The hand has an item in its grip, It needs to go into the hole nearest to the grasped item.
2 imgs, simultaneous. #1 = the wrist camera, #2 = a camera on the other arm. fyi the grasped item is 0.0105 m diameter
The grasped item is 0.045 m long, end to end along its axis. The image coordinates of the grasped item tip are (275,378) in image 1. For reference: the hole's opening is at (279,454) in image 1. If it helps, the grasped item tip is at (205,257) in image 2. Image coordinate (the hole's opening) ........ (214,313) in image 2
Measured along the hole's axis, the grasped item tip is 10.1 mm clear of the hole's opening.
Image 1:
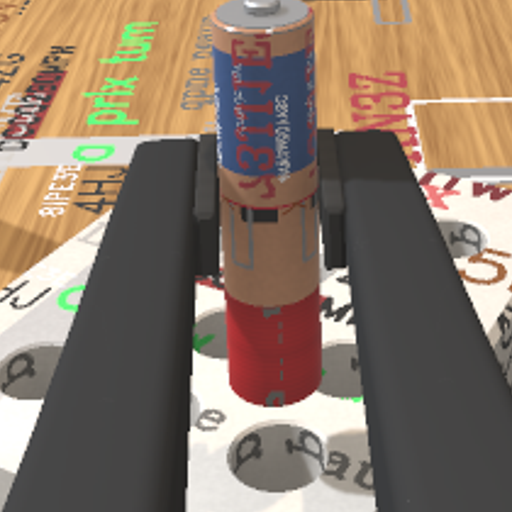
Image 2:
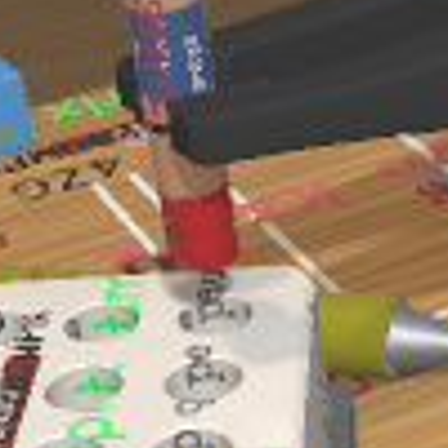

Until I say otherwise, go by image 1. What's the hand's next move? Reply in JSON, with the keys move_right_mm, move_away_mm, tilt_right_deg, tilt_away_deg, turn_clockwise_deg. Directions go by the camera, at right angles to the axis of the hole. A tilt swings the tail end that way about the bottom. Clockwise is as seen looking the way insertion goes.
{"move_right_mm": 0.1, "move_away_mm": -0.1, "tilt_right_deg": 0, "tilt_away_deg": 0, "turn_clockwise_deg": 0}
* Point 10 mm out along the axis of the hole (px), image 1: (276,380)
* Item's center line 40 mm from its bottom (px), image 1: (263,47)
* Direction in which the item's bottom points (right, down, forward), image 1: [0.02, 0.96, 0.29]
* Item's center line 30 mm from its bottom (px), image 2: (174,72)
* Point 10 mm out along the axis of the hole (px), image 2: (205,257)
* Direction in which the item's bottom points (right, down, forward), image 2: [0.09, 0.83, 0.56]
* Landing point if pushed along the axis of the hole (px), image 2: (214,314)
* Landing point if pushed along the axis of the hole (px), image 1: (278,453)
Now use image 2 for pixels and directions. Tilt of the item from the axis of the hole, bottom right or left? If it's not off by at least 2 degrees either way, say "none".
none
